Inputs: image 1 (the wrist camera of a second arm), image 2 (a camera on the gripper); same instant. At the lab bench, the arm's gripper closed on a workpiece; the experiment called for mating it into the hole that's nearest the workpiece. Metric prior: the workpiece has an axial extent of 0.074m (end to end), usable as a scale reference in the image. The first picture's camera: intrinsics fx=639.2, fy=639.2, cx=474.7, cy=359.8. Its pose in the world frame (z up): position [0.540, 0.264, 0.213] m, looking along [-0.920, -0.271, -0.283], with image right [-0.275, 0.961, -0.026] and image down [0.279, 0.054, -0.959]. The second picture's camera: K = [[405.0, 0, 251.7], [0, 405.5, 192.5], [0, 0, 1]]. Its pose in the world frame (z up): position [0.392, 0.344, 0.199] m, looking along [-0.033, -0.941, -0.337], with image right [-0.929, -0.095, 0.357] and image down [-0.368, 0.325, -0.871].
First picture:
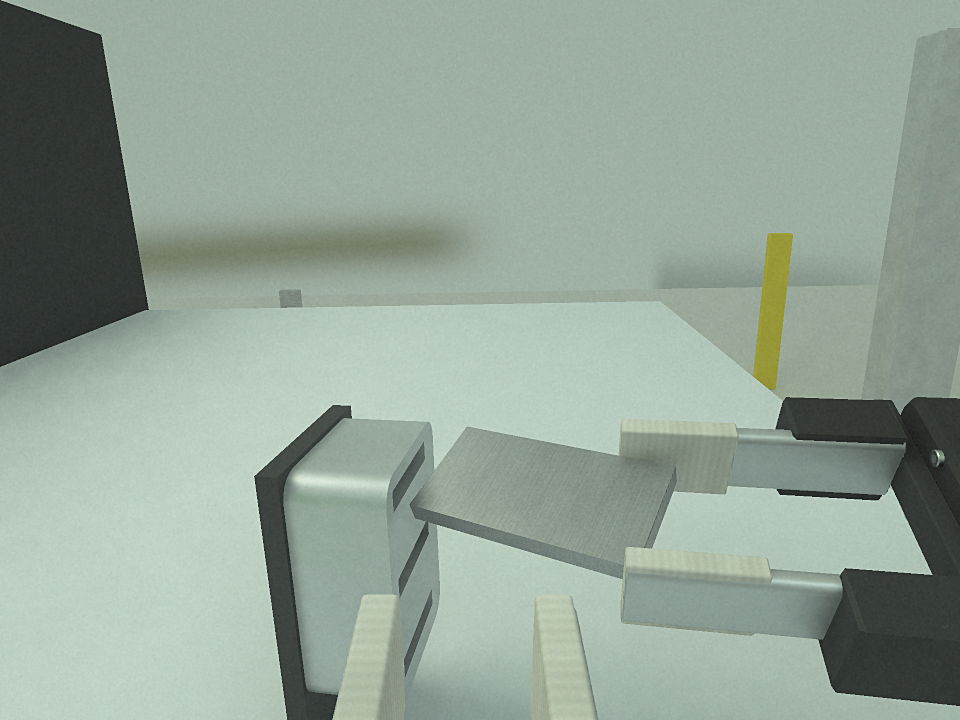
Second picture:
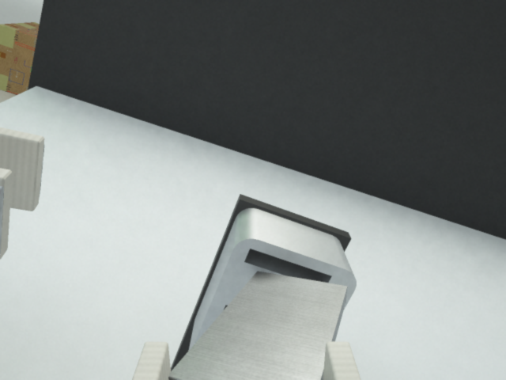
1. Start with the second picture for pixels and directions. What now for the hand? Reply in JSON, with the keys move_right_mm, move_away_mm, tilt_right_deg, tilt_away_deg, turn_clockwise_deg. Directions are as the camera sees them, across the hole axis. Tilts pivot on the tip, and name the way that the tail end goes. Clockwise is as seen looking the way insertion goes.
{"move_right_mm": -3.9, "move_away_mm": -2.5, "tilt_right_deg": 18, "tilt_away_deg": 13, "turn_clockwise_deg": 21}
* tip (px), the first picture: [441, 469]
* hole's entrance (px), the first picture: [410, 474]
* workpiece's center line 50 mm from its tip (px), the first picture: [579, 502]
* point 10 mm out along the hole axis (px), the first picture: [439, 475]
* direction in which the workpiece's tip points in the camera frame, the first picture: [-0.85, -0.11, 0.51]
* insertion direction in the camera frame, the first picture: [-0.98, -0.03, 0.17]
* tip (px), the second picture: [300, 285]
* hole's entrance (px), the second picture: [288, 269]
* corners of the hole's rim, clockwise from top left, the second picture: [249, 248], [331, 276], [325, 288], [244, 262]
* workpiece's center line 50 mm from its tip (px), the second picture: [263, 352]
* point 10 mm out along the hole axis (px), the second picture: [290, 282]
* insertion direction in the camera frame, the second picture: [0.00, -0.36, 0.93]
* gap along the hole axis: 9.9 mm
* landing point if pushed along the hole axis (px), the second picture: [297, 272]
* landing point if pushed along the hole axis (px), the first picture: [413, 468]
